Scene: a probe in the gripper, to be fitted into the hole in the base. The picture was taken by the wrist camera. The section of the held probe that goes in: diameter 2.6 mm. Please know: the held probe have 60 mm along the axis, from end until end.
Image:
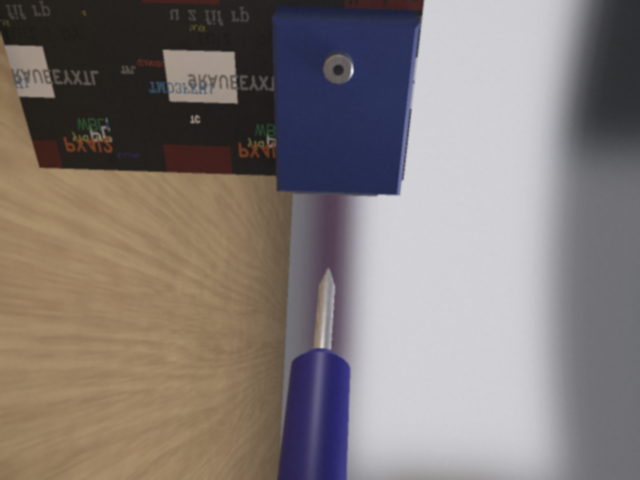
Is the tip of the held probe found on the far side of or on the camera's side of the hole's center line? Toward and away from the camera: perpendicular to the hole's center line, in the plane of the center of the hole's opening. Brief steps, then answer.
Tip at (328, 268), hole at (338, 70)
Gap along the axis ≈ 77.6 mm
Pushed straight in, it lands at (334, 107)
Its miss has a component of 37.7 px away from the camera
Scale that way ≈ 3.5 px/mm
Offset = 37.7 / 3.5 = 10.8 mm
=> Far side
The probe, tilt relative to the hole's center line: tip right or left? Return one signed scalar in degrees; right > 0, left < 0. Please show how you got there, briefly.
Tip at (328, 268)
30 mm back along its center line: (314, 439)
If it were straight, that would be at (322, 412)
The difference has a component of 7.3 px left
At about 7.81 px/mm, that's 7.3 / 7.81 = 0.9 mm
Its rear end leans asin(0.9 / 30) = 2° that way, so its tip points right
=> +2
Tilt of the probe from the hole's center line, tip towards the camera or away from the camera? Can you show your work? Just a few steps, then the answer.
Tip at (328, 268)
30 mm back along its center line: (314, 439)
If it were straight, that would be at (322, 412)
The difference has a component of 31.5 px away from the camera
At about 5.07 px/mm, that's 31.5 / 5.07 = 6.2 mm
Its rear end leans asin(6.2 / 30) = 12° that way, so its tip points towards the camera
=> Towards
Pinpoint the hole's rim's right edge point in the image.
(343, 70)
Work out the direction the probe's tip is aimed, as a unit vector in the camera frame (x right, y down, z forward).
[0.07, -0.71, 0.70]
